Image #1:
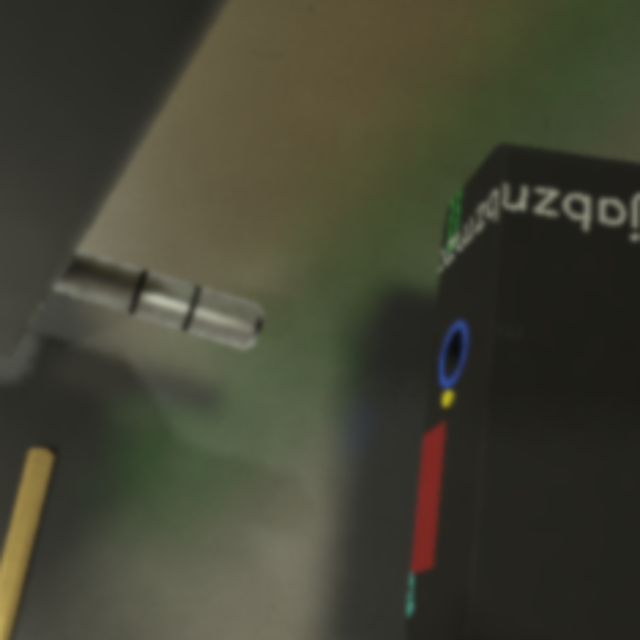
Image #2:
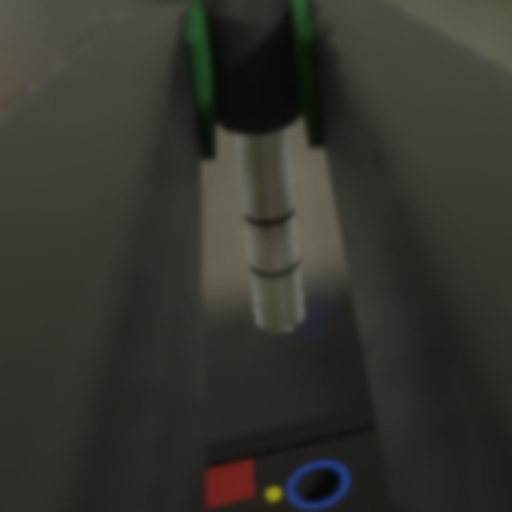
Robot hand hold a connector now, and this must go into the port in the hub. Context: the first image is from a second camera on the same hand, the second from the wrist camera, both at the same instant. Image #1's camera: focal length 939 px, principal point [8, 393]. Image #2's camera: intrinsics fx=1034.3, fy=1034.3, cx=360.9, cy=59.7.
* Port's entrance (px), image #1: [453, 354]
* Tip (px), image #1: [258, 329]
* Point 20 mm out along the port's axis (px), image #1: [296, 327]
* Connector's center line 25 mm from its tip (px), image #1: [82, 274]
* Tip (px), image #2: [280, 322]
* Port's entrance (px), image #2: [318, 484]
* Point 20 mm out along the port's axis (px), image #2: [288, 364]
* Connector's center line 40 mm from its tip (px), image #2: [251, 40]
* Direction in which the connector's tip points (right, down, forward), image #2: [0.06, 0.93, 0.37]
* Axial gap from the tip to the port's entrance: 24.4 mm
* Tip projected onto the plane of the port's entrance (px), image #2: [316, 468]
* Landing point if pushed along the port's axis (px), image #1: [443, 361]

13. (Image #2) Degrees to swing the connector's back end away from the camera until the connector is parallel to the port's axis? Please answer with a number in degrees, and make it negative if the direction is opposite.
3

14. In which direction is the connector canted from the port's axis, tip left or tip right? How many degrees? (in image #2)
Left, 7°

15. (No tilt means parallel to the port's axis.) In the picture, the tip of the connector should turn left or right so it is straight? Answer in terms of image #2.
right

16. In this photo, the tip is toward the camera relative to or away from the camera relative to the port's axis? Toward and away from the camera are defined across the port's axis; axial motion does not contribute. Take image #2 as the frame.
Away
